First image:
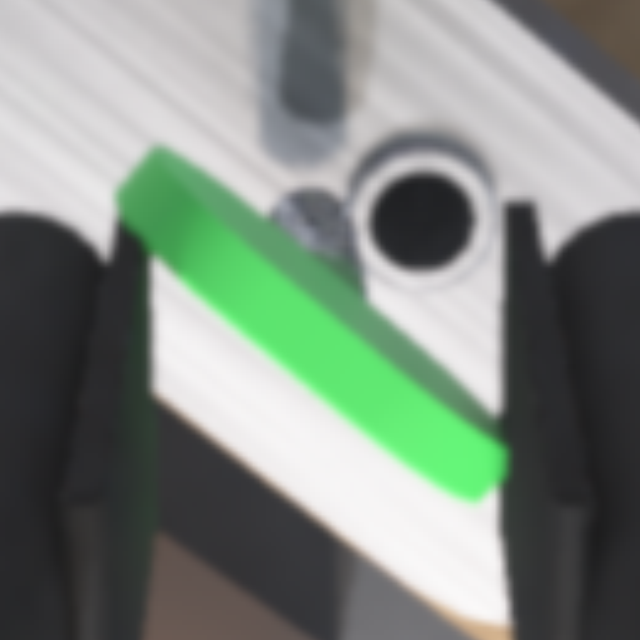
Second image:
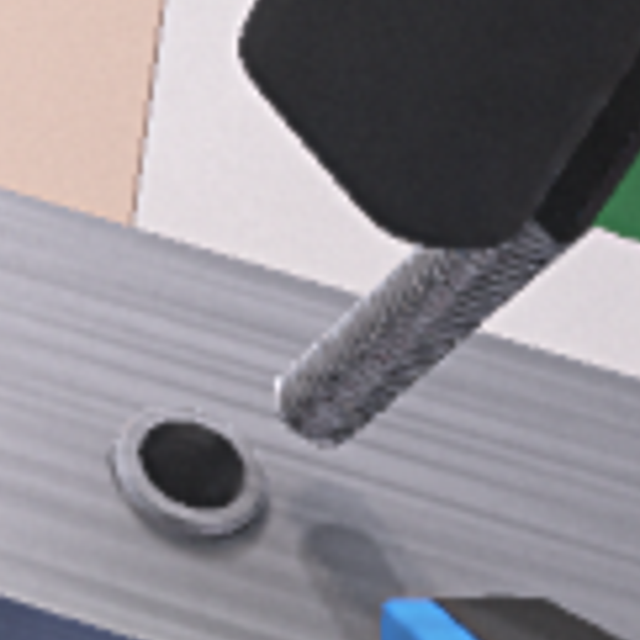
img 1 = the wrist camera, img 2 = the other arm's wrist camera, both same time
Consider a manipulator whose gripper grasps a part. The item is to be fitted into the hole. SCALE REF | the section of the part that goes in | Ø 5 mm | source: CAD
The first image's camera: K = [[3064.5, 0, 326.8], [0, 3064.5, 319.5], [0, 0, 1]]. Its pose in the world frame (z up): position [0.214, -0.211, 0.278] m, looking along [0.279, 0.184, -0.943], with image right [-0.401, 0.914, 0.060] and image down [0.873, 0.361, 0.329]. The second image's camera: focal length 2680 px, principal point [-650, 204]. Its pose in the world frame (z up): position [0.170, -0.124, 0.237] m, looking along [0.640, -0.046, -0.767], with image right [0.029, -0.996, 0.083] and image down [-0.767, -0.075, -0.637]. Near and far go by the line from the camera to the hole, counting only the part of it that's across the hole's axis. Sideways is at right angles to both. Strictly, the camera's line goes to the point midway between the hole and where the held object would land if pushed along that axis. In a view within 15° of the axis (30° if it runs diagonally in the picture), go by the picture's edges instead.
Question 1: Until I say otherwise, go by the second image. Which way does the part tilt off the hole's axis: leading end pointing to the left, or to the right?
left
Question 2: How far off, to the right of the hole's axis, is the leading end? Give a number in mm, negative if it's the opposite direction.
3.9
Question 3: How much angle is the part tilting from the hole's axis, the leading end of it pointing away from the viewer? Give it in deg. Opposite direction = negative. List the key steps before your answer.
If it were straight, the part would be seen about 43° from end-on
It's seen about 40° from end-on
Its rear end leans 43 - 40 = 3° toward the viewer, so its leading end points away from the viewer
Answer: 3
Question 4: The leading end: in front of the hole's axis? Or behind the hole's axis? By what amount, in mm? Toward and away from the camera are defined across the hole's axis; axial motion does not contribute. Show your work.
The second image: leading end at [314, 407], hole at [192, 464]
The first image: leading end at [310, 232], hole at [422, 222]
Let g be the gap along the axis, d the offset away from the second image's camera, and s the offset to the right in the second image
s ≈ 3.9 mm
In the second image it looks 5.8 mm out along the axis: 0.65 g + 0.76 d - 0.01 s = 5.8
In the first image it looks -5.8 mm across the axis (right is positive): -0.96 d - 0.28 s = -5.8
Solving: g = 3.2 mm, d = 4.9 mm
Answer: behind, 4.9 mm
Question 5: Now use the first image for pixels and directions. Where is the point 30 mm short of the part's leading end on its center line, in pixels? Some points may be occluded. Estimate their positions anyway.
[317, 323]
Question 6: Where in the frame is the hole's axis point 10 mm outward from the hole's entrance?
[439, 280]
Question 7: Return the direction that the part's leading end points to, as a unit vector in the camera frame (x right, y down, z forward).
[-0.02, -0.16, 0.99]
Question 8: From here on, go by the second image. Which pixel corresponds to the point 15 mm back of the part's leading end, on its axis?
[463, 272]
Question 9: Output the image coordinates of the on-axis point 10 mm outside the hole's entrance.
[255, 355]
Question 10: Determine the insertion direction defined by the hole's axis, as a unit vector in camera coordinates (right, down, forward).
[-0.08, 0.64, 0.77]
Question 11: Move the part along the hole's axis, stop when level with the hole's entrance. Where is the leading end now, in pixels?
[292, 442]
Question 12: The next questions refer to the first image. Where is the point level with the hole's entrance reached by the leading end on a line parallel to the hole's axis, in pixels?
[306, 213]
